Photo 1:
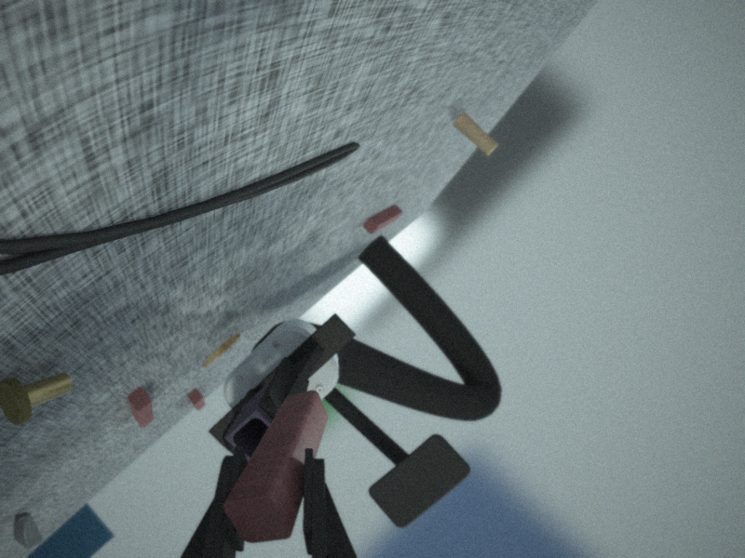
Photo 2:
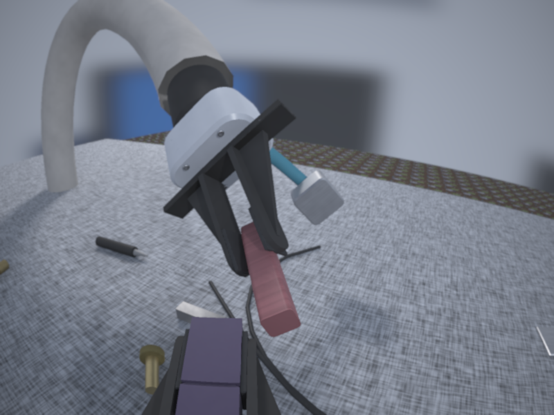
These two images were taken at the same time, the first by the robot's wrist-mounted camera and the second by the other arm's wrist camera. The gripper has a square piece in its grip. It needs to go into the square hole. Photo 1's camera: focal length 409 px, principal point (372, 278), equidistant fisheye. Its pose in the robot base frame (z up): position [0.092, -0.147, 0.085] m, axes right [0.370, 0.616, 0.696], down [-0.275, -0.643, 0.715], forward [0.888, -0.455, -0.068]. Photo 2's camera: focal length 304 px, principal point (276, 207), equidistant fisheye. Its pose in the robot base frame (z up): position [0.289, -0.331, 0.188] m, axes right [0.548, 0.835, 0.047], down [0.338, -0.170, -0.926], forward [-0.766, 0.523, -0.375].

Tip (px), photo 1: (306, 409)
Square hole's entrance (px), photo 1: (257, 440)
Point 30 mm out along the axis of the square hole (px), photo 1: (243, 472)
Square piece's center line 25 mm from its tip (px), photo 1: (293, 438)
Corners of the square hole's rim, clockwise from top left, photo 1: (229, 438), (256, 414), (285, 442), (258, 465)
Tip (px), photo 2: (281, 324)
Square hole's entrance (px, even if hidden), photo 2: (219, 331)
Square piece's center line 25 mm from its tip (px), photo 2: (270, 285)
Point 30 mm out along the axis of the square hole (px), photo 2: (224, 284)
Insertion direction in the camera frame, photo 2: [0.04, 0.52, -0.86]
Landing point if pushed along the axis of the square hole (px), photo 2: (281, 327)
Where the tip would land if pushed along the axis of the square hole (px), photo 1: (306, 407)
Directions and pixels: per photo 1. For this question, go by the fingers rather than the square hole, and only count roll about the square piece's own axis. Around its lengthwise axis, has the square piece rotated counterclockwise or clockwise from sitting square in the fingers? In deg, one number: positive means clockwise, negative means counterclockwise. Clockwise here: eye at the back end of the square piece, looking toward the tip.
-21
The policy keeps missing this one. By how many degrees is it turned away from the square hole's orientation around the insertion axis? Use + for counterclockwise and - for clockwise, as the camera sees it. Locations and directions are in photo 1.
-24°
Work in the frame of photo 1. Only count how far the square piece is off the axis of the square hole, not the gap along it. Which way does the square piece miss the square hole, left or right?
right
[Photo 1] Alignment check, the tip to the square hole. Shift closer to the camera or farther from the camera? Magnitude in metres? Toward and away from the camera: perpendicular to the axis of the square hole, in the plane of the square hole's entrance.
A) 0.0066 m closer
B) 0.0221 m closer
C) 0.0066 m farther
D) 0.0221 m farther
D
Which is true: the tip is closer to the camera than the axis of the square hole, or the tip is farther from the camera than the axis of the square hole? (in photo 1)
Closer
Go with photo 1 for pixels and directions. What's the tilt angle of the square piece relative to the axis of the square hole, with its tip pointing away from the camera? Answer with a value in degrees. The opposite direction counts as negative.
-8
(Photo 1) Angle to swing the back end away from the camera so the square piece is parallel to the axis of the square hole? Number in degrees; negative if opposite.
-8
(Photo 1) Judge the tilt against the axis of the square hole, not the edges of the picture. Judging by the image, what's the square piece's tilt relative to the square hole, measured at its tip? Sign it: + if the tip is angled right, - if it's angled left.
5°
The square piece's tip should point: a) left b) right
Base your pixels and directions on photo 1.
a
